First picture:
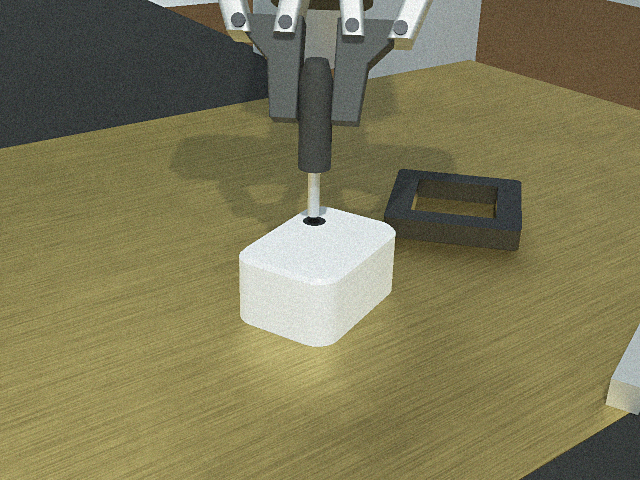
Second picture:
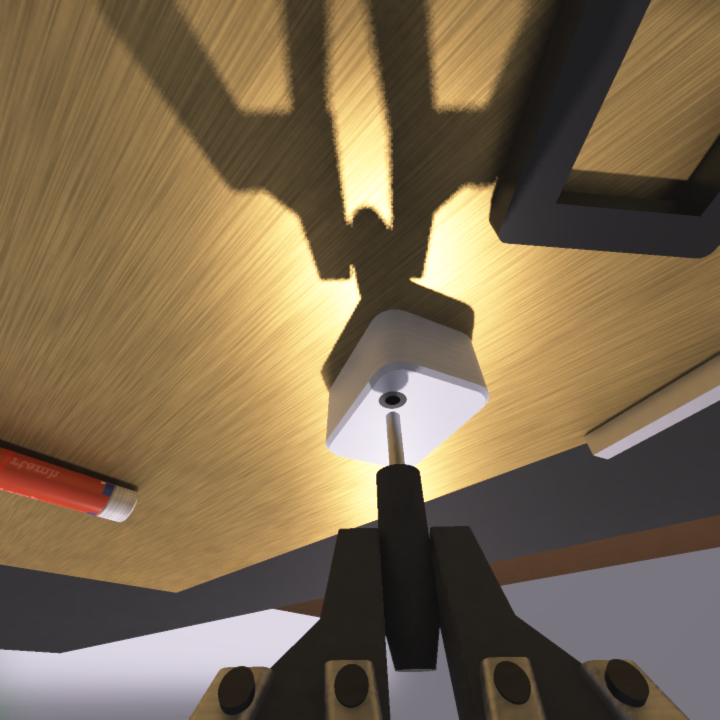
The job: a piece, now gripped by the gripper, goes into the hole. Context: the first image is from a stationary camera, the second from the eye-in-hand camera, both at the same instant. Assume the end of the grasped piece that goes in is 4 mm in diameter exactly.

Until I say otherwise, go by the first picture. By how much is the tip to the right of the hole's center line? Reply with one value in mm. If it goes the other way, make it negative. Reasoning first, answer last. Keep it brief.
Tip at (313, 216), hole at (314, 221)
Gap along the axis ≈ 3.0 mm
Pushed straight in, it lands at (313, 224)
Its miss has a component of 1.1 px to the left
Scale that way ≈ 2.91 px/mm
Offset = 1.1 / 2.91 = 0.4 mm
=> -0.4
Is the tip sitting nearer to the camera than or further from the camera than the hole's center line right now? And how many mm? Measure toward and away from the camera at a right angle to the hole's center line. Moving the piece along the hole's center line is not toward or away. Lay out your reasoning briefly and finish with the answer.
The first picture: tip at (313, 216), hole at (314, 221)
The second picture: tip at (392, 414), hole at (392, 400)
Let g be the gap along the axis, d the offset away from the first picture's camera, and s the offset to the right in the first picture
s ≈ -0.4 mm
In the first picture it looks 1.6 mm out along the axis: 0.91 g + 0.42 d = 1.6
In the second picture it looks 4.0 mm out along the axis: 0.79 g - 0.61 d = 4.0
Solving: g = 3.0 mm, d = -2.7 mm
=> 2.7 mm nearer
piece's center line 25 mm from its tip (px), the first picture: (314, 147)
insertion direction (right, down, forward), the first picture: [-0.03, 0.90, 0.44]
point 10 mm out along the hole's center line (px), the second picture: (395, 430)
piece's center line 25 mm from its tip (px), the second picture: (400, 503)
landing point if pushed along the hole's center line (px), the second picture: (391, 405)
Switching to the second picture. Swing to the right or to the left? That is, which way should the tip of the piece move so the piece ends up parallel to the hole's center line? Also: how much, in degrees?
0 degrees
